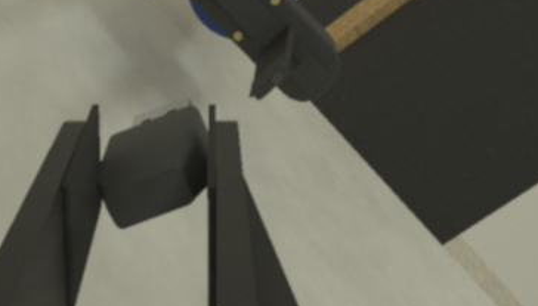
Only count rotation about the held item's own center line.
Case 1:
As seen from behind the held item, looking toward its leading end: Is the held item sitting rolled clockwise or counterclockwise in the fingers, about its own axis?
Counterclockwise
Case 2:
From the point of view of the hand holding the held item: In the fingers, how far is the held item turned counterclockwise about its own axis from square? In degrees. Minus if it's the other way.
+22
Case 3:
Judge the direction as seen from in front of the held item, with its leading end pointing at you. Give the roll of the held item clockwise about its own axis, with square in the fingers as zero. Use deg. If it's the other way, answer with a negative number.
+22
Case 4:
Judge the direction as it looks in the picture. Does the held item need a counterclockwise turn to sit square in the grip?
No
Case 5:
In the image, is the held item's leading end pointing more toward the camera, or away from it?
Away
